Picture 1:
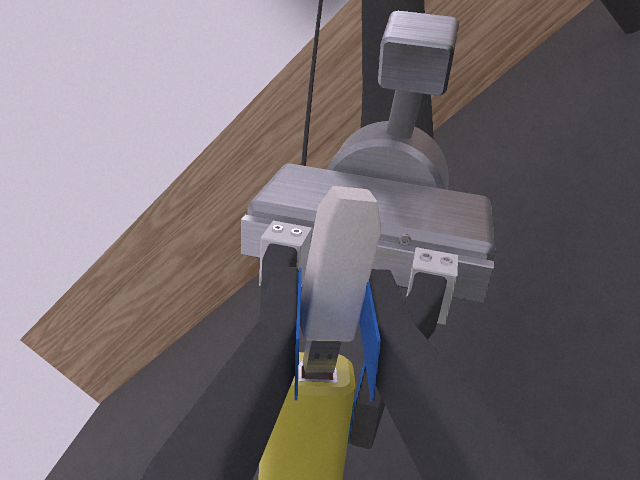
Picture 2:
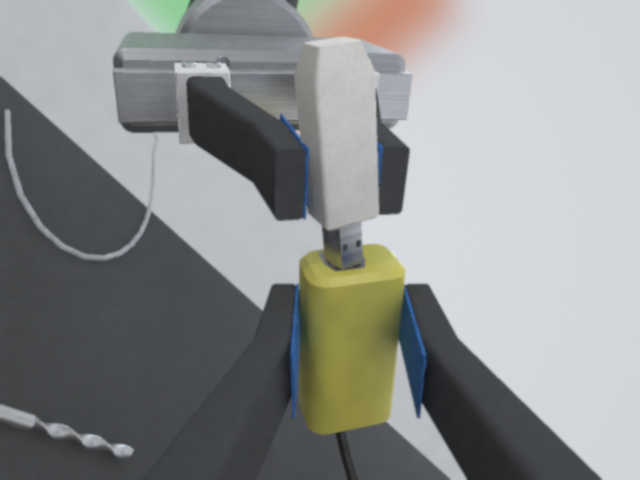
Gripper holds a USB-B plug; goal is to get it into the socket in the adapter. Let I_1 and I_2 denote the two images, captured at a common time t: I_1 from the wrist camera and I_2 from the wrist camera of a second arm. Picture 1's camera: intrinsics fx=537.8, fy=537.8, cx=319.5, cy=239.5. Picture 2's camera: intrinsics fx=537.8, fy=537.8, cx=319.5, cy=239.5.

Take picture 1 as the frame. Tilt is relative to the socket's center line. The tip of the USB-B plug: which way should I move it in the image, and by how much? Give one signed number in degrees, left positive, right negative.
-5°

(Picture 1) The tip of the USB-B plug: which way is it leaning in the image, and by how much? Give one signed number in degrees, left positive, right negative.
5°

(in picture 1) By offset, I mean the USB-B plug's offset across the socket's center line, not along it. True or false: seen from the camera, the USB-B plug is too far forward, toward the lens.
False

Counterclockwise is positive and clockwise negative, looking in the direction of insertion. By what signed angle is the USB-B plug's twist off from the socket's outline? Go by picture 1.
+10°

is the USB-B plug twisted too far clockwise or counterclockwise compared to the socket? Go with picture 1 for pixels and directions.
counterclockwise
